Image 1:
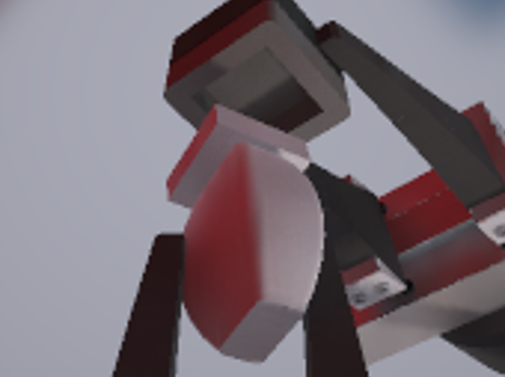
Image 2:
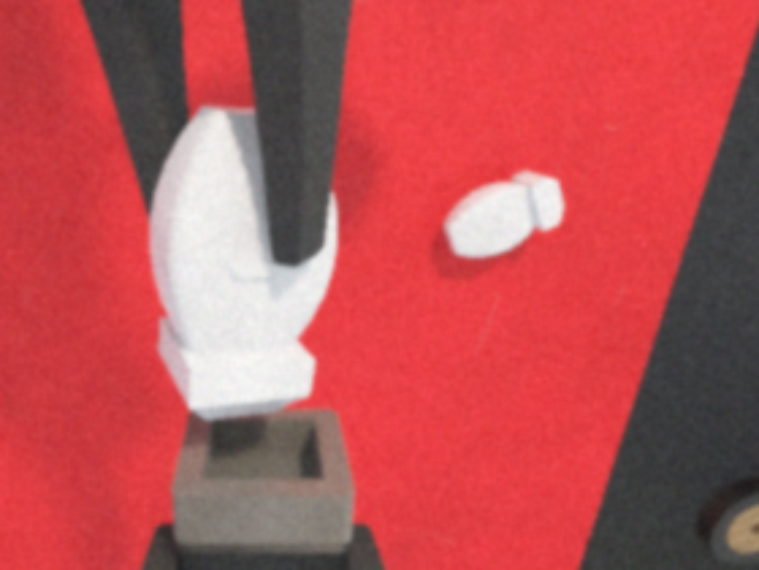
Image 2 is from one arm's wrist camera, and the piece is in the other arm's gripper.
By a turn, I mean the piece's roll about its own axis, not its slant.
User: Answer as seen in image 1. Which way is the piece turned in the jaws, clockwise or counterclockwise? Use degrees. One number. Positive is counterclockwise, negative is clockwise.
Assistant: -29
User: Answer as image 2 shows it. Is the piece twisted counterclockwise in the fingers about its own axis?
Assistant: No
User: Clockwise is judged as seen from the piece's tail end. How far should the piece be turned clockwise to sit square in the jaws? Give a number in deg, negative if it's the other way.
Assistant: -29
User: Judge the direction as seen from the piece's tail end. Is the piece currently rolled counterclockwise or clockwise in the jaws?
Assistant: Clockwise
